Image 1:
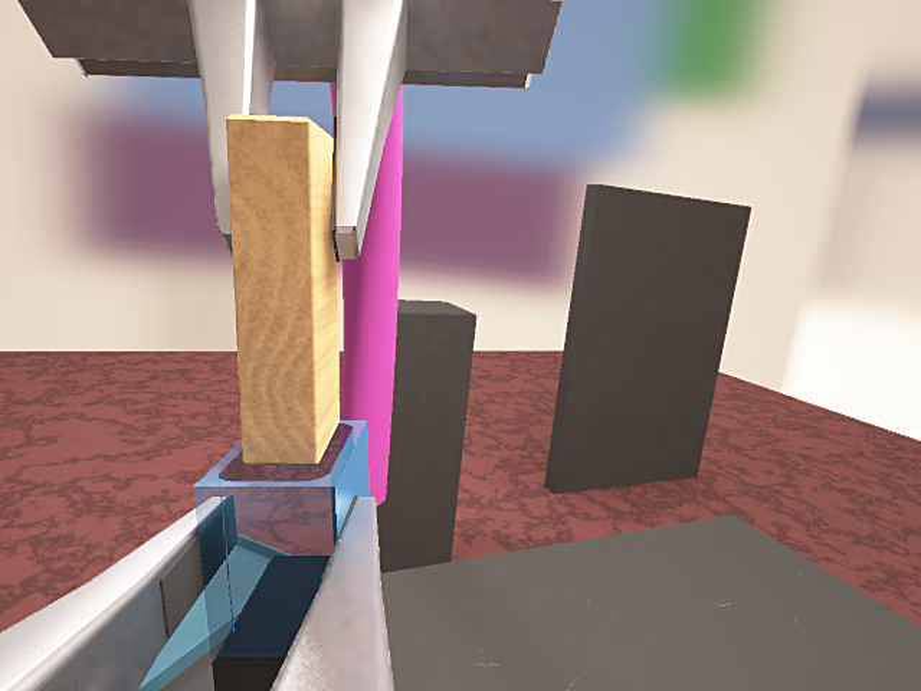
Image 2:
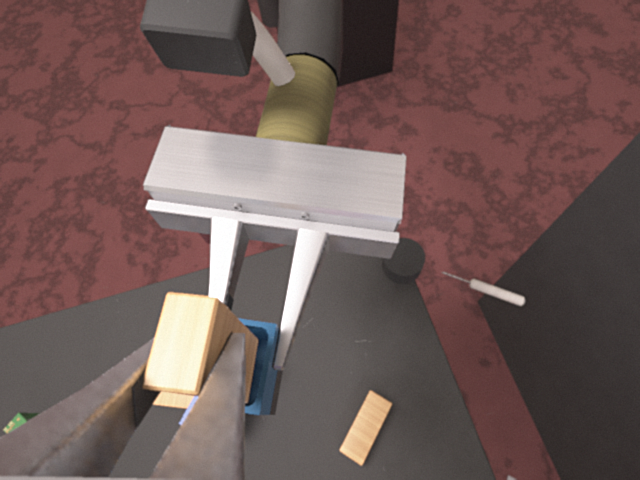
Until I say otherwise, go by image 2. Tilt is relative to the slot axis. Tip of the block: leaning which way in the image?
Right
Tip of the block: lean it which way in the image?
Left
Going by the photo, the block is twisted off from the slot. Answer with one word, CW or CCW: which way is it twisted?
CCW
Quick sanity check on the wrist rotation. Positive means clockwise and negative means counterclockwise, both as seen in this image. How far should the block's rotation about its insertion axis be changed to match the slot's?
2.1°
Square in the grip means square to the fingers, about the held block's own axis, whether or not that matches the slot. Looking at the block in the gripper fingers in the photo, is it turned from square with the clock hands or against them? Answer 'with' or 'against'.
with
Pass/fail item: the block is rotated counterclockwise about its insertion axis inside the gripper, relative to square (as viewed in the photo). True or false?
False
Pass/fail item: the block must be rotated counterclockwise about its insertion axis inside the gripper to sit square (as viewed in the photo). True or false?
True
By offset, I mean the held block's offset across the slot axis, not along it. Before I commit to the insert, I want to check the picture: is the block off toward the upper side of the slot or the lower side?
It's off toward the lower side in the picture.
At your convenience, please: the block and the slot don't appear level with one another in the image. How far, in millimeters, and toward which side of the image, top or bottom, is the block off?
Toward the bottom, 2.2 mm
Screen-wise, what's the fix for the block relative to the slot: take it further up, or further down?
Take it further up on the screen.
